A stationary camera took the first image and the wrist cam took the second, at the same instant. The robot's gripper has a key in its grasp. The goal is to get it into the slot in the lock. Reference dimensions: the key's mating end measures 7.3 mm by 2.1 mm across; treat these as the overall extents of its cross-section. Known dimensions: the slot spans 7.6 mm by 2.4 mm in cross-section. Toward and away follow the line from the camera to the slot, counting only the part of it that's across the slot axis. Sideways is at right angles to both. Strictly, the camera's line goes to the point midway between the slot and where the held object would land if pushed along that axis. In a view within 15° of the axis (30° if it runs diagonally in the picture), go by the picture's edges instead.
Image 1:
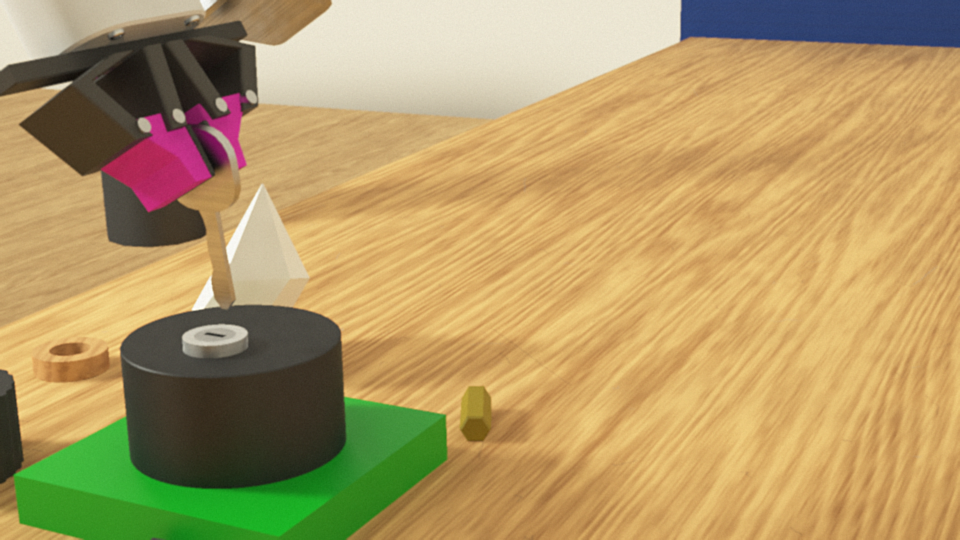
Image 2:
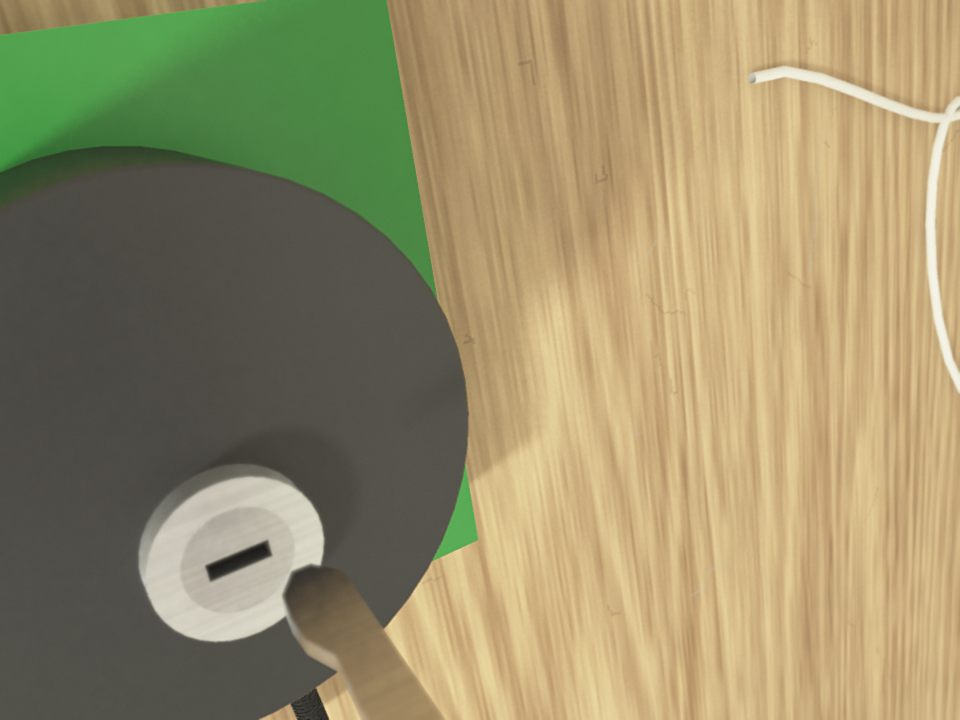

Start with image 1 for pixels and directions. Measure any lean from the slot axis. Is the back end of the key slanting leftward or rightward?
It slants leftward.

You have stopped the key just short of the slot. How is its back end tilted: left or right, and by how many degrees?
Left, 6°

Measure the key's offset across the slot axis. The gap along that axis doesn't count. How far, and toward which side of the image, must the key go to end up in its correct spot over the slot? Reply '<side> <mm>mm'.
left 4.2mm

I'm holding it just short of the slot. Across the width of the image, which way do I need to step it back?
To the left.

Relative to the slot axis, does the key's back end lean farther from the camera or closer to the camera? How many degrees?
Closer, 7 degrees

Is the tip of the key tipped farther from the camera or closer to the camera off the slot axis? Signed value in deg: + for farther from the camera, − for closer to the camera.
7

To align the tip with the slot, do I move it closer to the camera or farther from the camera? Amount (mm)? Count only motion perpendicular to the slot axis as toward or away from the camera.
Farther, 2.1 mm

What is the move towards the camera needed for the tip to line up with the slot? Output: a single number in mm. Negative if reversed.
-2.1

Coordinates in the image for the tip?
(226, 307)

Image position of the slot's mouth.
(214, 335)

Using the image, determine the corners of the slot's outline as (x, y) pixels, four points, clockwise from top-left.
(203, 334), (207, 332), (226, 335), (222, 337)

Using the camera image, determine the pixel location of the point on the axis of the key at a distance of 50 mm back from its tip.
(198, 160)

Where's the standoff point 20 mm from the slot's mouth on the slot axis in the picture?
(210, 275)

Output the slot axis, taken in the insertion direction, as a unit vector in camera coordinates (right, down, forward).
[0.02, 0.96, 0.28]

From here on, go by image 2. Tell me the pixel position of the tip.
(302, 574)

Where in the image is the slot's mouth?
(239, 560)

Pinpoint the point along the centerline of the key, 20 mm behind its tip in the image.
(381, 702)

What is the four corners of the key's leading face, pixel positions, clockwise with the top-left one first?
(291, 571), (310, 563), (312, 577), (293, 585)

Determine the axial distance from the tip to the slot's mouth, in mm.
9.5 mm

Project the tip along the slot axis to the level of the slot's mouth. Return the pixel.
(275, 537)

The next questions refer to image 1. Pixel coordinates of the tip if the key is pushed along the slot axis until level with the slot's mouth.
(228, 336)
